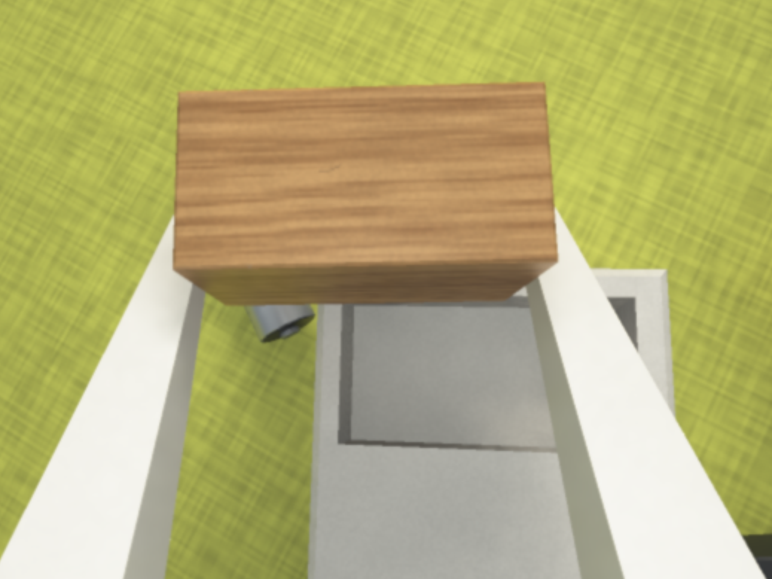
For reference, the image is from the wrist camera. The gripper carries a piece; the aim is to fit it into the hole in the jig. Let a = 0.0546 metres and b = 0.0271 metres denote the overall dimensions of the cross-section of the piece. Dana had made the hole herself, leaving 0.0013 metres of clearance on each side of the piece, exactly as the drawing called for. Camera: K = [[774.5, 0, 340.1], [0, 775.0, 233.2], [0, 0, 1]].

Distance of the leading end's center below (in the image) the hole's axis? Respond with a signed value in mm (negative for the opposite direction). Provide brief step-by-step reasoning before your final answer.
Leading end at (363, 236), hole at (485, 371)
Gap along the axis ≈ 4.0 mm
Pushed straight in, it lands at (365, 240)
Its miss has a component of 132.5 px toward the top of the picture
Scale that way ≈ 4.99 px/mm
Offset = 132.5 / 4.99 = 26.6 mm
Answer: -26.6

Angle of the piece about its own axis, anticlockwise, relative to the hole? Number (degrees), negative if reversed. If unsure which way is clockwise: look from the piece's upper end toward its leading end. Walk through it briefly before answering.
Across its leading end, its midline runs from (230, 239) to (497, 233)
Matched to the hole, that would run from (230, 233) to (497, 239)
So it's rolled about 3° anticlockwise
Answer: 3

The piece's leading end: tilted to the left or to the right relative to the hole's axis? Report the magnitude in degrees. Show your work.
Leading end at (363, 236)
30 mm back along its center line: (362, 198)
If it were straight, that would be at (342, 198)
The difference has a component of 20.0 px to the right
At about 6.09 px/mm, that's 20.0 / 6.09 = 3.3 mm
Its upper end leans asin(3.3 / 30) = 6° that way, so its leading end points to the left
Answer: Left, 6°

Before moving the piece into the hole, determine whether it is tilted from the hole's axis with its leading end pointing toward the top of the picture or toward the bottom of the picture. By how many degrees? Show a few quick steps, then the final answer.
Leading end at (363, 236)
30 mm back along its center line: (362, 198)
If it were straight, that would be at (342, 198)
The difference has a component of 0.5 px toward the bottom of the picture
At about 5.94 px/mm, that's 0.5 / 5.94 = 0.1 mm
Its upper end leans asin(0.1 / 30) = 0° that way
Answer: 0°
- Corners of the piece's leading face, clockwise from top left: (231, 177), (494, 171), (501, 298), (229, 303)
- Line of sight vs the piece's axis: 12°
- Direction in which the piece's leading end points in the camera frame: [0.03, 0.21, 0.98]
